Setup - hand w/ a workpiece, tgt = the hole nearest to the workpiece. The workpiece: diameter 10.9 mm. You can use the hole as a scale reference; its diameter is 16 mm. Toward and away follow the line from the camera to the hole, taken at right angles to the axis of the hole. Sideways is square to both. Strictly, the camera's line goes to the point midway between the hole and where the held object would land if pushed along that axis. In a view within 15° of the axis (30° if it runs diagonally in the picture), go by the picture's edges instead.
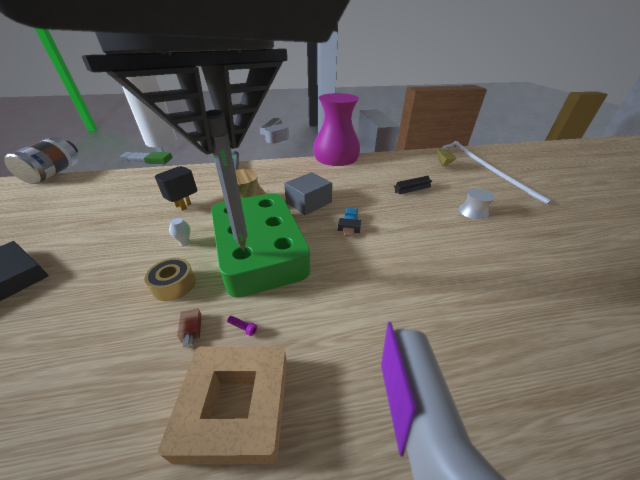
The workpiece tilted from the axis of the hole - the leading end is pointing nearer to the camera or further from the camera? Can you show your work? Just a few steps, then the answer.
Leading end at [244, 250]
50 mm back along its center line: [233, 205]
If it were straight, that would be at [232, 200]
The difference has a component of 4.7 px nearer to the camera
At about 0.71 px/mm, that's 4.7 / 0.71 = 6.6 mm
Its tail end leans asin(6.6 / 50) = 8° that way, so its leading end points further from the camera
=> Further
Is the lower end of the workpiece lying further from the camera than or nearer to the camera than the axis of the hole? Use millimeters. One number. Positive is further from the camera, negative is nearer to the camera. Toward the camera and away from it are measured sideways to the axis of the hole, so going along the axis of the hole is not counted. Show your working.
Leading end at [244, 250], hole at [242, 252]
Gap along the axis ≈ 2.7 mm
Pushed straight in, it lands at [244, 253]
Its miss has a component of 1.2 px nearer to the camera
Scale that way ≈ 0.75 px/mm
Offset = 1.2 / 0.75 = 1.6 mm
=> -1.6
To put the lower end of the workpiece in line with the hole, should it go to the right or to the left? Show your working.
Leading end at [244, 250], hole at [242, 252]
Gap along the axis ≈ 2.7 mm
Pushed straight in, it lands at [244, 253]
Its miss has a component of 1.9 px to the right
Scale that way ≈ 1.21 px/mm
Offset = 1.9 / 1.21 = 1.6 mm
=> Left
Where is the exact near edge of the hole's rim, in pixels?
[243, 258]
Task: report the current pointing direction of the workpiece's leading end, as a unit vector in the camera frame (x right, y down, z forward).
[-0.07, 0.68, 0.73]
